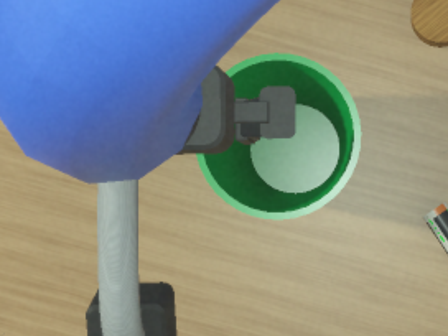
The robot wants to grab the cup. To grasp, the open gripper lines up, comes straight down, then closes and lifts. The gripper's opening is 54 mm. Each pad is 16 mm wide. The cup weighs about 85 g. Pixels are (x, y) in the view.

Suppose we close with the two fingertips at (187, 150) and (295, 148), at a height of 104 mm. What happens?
It's held firmly, and lifts cleanly.
